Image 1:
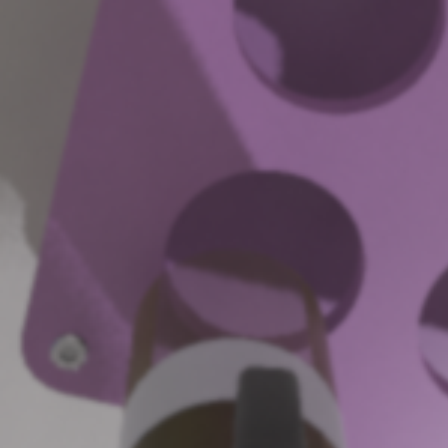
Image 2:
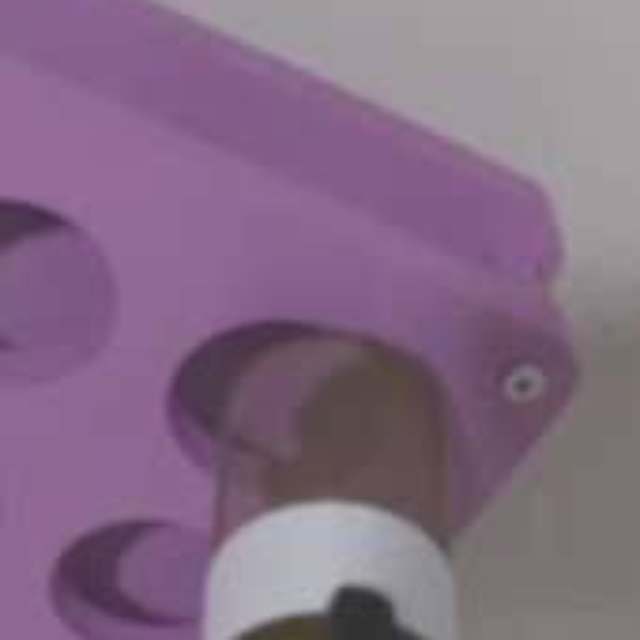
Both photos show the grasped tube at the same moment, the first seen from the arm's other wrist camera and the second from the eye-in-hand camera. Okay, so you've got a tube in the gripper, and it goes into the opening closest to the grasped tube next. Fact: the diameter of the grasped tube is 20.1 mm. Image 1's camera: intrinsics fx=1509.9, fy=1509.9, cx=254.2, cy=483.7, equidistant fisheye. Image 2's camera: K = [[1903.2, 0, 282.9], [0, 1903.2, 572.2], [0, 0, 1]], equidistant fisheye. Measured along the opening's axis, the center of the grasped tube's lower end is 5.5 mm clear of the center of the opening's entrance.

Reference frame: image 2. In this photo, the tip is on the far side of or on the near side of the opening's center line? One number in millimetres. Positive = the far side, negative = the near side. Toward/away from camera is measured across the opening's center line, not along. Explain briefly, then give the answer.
Image 2: tip at [331, 411], opening at [279, 410]
Image 1: tip at [229, 335], opening at [264, 265]
Let g be the gap along the axis, d the offset away from image 2's camera, and s the offset to the right in image 2
s ≈ 4.8 mm
In image 2 it looks -0.1 mm out along the axis: 0.64 g + 0.77 d - 0.02 s = -0.1
In image 1 it looks 6.9 mm out along the axis: 0.37 g - 0.92 d + 0.12 s = 6.9
Solving: g = 5.6 mm, d = -4.6 mm
Answer: -4.6
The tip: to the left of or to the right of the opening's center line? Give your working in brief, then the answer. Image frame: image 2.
Tip at [331, 411], opening at [279, 410]
Gap along the axis ≈ 5.5 mm
Pushed straight in, it lands at [332, 373]
Its miss has a component of 52.0 px right
Scale that way ≈ 10.74 px/mm
Offset = 52.0 / 10.74 = 4.8 mm
Answer: right
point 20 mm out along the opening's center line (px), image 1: [271, 344]
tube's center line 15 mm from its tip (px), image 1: [230, 400]
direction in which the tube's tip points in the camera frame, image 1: [-0.03, -0.50, 0.87]
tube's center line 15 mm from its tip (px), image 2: [330, 525]
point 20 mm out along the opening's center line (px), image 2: [273, 559]
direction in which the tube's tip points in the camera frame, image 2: [0.02, -0.70, 0.71]
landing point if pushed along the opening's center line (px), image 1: [228, 314]
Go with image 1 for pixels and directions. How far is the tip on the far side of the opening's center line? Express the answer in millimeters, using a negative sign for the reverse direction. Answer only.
5.4
